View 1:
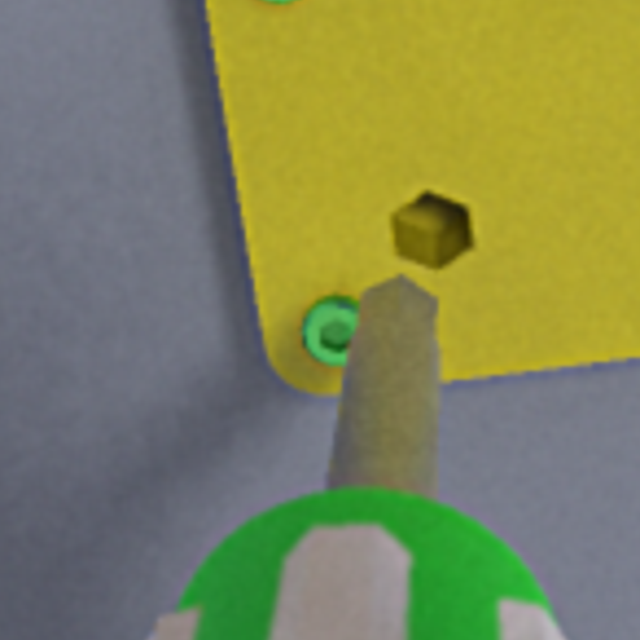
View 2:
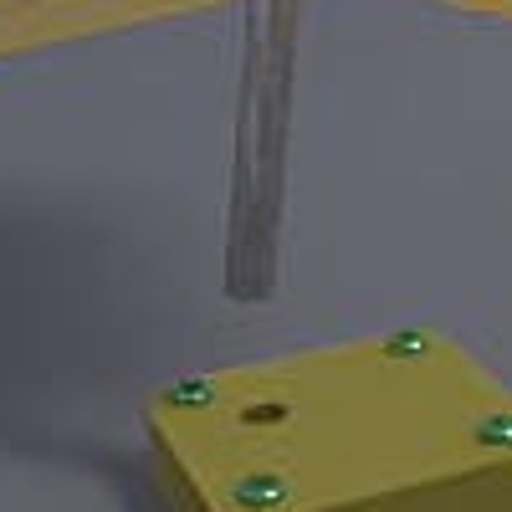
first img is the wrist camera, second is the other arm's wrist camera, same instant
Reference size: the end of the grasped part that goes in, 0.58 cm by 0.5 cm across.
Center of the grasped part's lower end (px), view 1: x=397, y=314
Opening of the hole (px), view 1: x=431, y=233
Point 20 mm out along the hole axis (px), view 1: x=436, y=360
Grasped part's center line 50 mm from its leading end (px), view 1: x=371, y=597
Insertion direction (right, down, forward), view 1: [-0.01, -0.34, 0.94]
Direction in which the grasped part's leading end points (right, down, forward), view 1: [0.01, -0.15, 0.99]
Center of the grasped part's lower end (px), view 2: x=248, y=296
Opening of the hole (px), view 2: x=262, y=412
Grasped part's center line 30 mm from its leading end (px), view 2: x=271, y=37
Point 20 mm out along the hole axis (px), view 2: x=245, y=252
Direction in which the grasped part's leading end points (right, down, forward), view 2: [-0.08, 0.97, 0.23]
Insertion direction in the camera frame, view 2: [0.10, 0.95, 0.28]
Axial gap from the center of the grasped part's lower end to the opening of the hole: 13.7 mm
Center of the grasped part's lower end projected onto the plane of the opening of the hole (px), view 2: x=260, y=403
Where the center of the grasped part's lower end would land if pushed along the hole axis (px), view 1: x=397, y=230
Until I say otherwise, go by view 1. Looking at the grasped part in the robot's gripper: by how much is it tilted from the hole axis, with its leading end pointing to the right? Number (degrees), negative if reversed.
1
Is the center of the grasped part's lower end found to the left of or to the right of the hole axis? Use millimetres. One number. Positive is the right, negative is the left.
-2.5
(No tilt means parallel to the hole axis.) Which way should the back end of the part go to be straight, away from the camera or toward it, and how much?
Away from the camera, 11 degrees.
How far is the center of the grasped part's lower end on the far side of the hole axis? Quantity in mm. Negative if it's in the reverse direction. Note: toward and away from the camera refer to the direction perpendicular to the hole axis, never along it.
-0.2
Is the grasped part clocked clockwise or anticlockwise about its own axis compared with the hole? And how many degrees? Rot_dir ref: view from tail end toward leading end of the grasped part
Clockwise, 13°
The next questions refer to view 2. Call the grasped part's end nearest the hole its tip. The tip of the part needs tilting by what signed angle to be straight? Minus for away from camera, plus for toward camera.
-3°
